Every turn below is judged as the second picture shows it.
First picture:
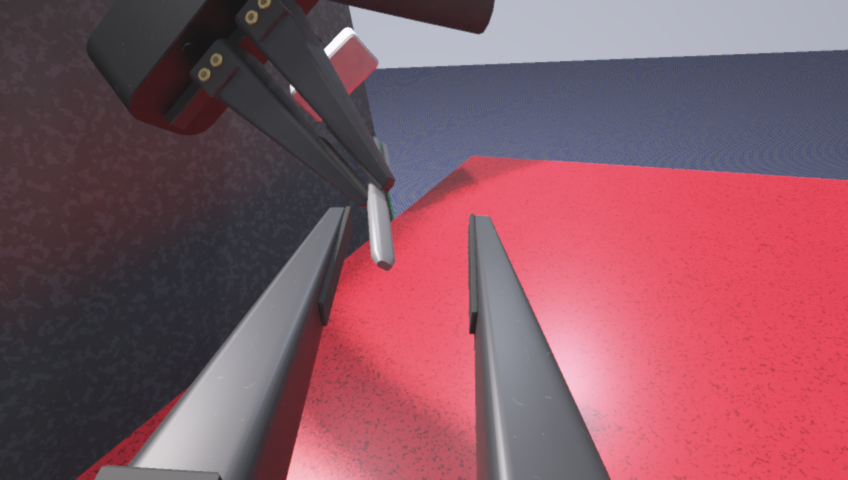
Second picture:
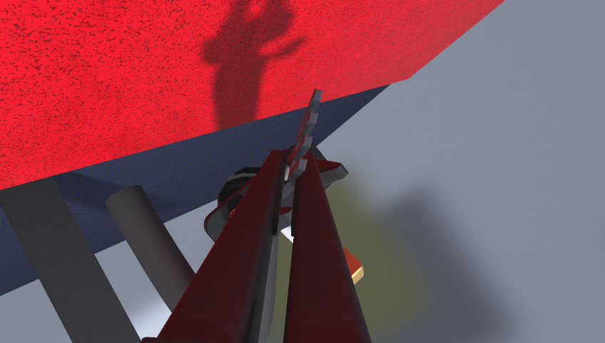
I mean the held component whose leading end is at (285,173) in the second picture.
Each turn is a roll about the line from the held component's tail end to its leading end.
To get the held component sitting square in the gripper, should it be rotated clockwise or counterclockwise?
counterclockwise

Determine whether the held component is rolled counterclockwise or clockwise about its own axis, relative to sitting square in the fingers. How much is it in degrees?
10° clockwise
